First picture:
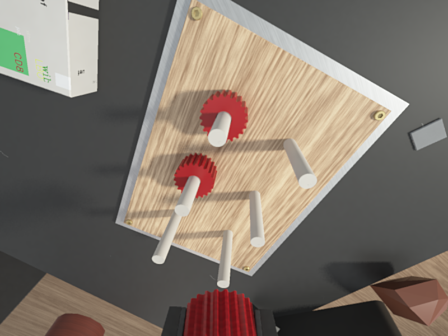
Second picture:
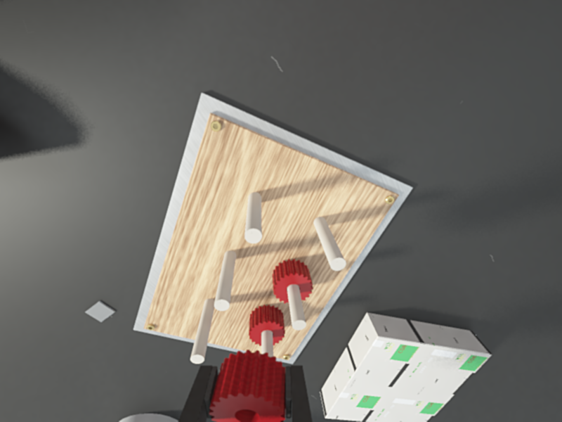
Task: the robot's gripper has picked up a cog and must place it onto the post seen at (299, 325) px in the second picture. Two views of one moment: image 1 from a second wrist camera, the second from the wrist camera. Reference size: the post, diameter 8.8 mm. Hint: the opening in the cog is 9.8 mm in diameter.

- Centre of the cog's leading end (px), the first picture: [219, 308]
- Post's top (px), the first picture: [182, 210]
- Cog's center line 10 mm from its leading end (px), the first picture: [219, 334]
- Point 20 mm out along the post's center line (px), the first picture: [171, 236]
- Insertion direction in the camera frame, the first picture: [0.09, -0.48, 0.87]
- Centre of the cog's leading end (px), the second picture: [253, 371]
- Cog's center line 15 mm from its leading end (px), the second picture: [248, 408]
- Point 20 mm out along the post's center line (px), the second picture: [304, 354]
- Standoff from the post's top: 40 mm
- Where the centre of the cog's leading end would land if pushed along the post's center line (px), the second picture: [254, 303]
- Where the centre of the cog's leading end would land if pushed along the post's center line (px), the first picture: [226, 239]
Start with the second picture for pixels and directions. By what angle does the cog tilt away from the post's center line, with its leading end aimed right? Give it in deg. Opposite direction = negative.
+7.1
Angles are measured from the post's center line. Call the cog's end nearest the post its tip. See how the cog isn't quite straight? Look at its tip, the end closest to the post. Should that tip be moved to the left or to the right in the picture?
Left
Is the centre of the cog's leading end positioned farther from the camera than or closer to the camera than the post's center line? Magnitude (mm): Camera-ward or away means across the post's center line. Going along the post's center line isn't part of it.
Closer, 22 mm
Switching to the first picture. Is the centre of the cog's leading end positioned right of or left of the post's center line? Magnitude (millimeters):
Right, 30 mm
